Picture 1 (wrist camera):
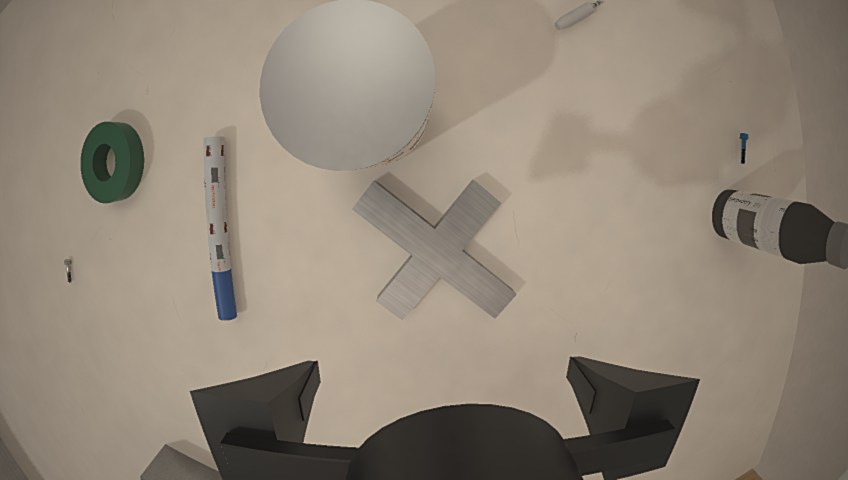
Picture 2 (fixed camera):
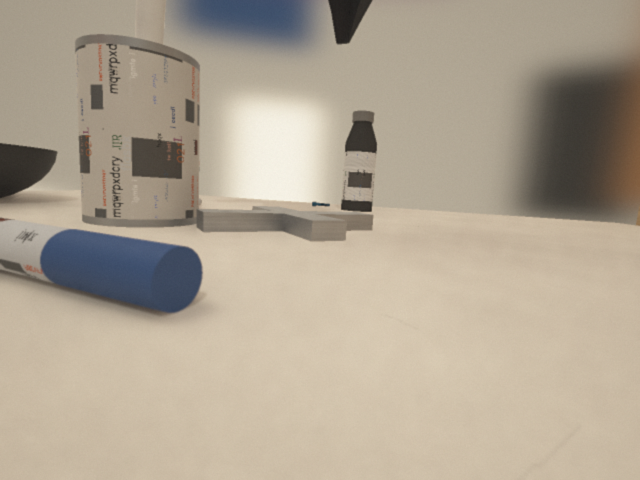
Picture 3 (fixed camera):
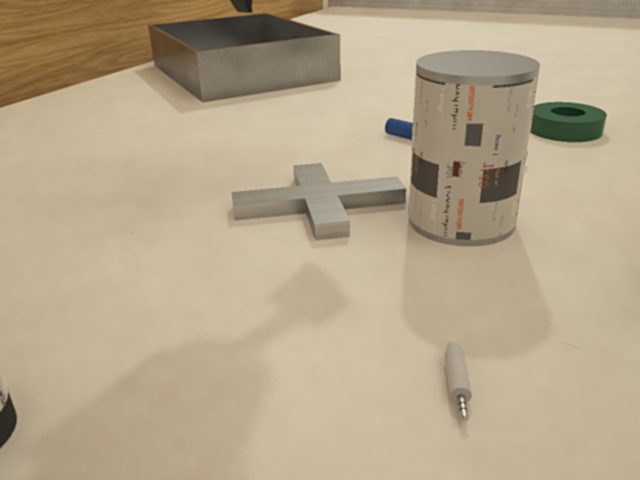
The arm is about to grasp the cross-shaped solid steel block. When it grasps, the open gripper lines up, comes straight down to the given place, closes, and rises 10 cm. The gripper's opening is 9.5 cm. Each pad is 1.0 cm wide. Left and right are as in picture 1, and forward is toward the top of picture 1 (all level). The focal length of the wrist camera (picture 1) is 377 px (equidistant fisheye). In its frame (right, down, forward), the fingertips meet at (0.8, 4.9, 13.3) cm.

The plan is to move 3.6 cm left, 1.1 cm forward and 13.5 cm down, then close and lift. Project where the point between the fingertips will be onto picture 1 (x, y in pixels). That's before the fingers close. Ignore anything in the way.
(381, 253)

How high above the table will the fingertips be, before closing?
0.7 cm

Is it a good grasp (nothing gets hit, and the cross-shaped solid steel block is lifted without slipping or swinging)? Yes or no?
No

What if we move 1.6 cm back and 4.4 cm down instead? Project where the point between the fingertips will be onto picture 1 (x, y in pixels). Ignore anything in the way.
(439, 352)

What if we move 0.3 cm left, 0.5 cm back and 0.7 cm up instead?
(438, 396)
